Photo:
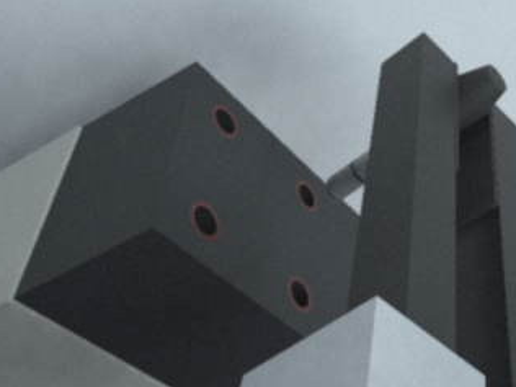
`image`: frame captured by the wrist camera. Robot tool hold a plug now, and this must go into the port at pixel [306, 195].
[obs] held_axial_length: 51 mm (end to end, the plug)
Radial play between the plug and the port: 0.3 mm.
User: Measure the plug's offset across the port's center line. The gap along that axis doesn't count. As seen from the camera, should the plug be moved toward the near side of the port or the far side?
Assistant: far
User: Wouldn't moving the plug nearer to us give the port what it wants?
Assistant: No
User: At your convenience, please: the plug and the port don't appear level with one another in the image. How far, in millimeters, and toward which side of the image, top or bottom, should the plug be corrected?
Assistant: Toward the top, 2 mm
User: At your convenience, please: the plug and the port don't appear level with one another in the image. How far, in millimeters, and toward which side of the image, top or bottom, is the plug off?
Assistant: Toward the bottom, 2 mm
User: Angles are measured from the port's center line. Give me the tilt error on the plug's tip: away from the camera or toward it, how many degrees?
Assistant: Away from the camera, 7°
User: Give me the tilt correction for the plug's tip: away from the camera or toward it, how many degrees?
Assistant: Toward the camera, 7°
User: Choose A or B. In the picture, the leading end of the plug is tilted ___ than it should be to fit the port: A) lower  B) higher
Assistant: A
